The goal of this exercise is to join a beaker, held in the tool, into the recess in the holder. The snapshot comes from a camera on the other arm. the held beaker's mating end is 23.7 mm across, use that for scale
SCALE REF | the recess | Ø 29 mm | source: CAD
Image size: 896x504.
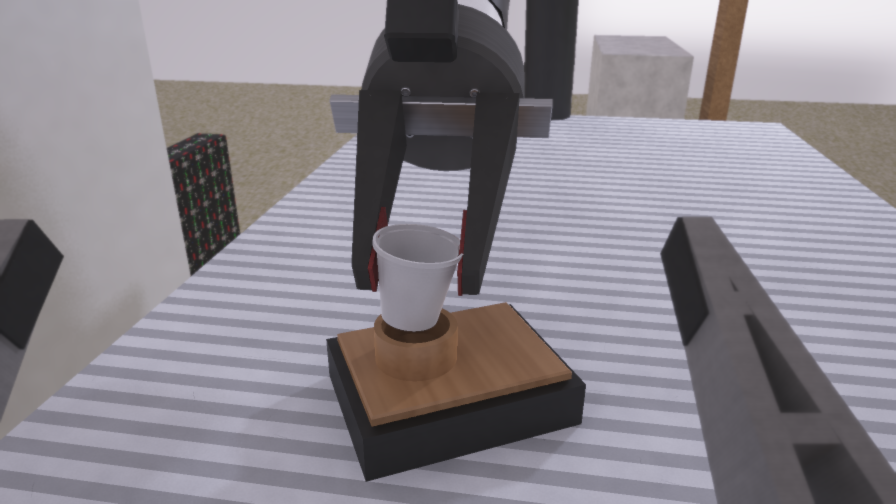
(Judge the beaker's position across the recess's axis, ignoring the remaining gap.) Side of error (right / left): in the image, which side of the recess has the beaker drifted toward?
Left

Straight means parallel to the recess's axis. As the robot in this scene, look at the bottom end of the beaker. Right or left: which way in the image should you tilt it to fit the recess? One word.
right

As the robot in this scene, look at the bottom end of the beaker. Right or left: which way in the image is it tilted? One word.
left
